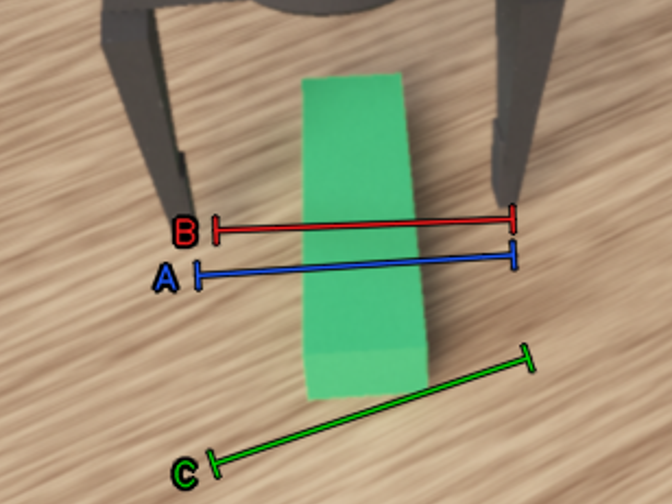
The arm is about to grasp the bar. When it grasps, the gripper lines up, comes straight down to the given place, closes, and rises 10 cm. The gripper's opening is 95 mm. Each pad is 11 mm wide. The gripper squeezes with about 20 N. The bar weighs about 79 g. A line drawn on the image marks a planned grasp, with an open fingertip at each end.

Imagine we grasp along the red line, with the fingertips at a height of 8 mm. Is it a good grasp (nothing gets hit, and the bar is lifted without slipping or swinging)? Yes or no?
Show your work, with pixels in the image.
Open fingertips: (215, 230) and (512, 219)
Way in: clear.
The fingers overlap it by 11 mm from their tips.
Width at the pads: 34 mm
Once gripped, the pads press on it head-on.
Weight: about 79 g
Center of mass: (358, 220), 0 mm horizontally from the middle of where it's gripped
The pads can hold that.
Answer: Yes
